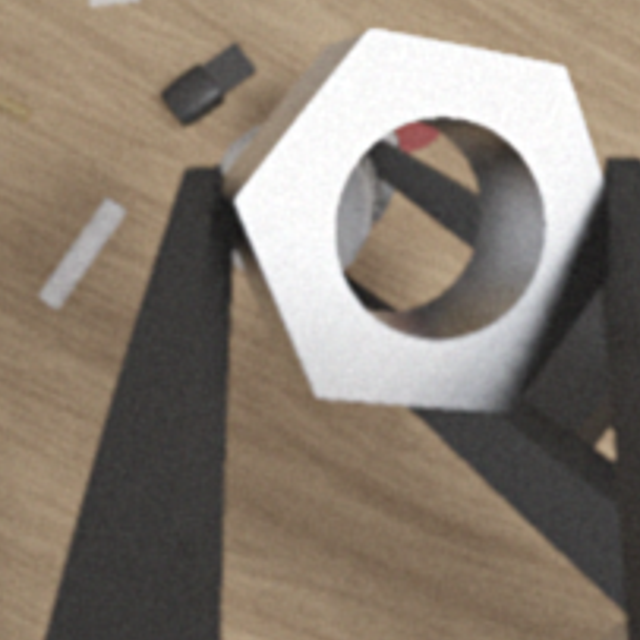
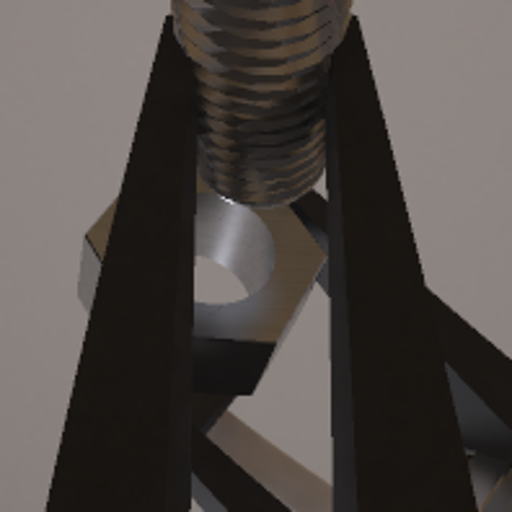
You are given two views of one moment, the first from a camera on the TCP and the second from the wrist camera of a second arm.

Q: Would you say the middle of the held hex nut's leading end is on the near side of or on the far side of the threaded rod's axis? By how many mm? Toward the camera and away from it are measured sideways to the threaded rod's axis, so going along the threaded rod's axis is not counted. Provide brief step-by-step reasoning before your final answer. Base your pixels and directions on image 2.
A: Leading end at (208, 245), threaded rod at (260, 148)
Gap along the axis ≈ 13.5 mm
Pushed straight on, it lands at (203, 206)
Its miss has a component of 55.0 px to the near side
Scale that way ≈ 6.46 px/mm
Offset = 55.0 / 6.46 = 8.5 mm
Final answer: Near side, 8.5 mm
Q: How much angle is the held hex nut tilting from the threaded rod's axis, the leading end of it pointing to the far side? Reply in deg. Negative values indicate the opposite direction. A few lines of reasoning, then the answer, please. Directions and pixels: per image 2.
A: Leading end at (208, 245)
10 mm back along its center line: (197, 282)
If it were straight, that would be at (212, 270)
The difference has a component of 11.9 px to the near side
At about 5.88 px/mm, that's 11.9 / 5.88 = 2.0 mm
Its rear end leans asin(2.0 / 10) = 12° that way, so its leading end points to the far side
Final answer: 12
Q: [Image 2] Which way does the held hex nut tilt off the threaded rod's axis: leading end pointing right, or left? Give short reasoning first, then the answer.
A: Leading end at (208, 245)
10 mm back along its center line: (197, 282)
If it were straight, that would be at (212, 270)
The difference has a component of 14.8 px left
At about 6.36 px/mm, that's 14.8 / 6.36 = 2.3 mm
Its rear end leans asin(2.3 / 10) = 13° that way, so its leading end points right
Final answer: Right
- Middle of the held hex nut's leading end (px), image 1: (388, 215)
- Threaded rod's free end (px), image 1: (288, 207)
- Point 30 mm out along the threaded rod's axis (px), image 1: (251, 244)
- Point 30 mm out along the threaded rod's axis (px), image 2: (260, 235)
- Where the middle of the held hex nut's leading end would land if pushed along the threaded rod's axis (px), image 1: (391, 201)
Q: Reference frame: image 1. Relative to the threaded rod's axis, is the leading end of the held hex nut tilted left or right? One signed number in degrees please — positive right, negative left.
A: -18
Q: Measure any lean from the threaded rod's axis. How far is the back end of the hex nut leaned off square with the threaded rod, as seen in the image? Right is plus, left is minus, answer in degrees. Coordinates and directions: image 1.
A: 18°
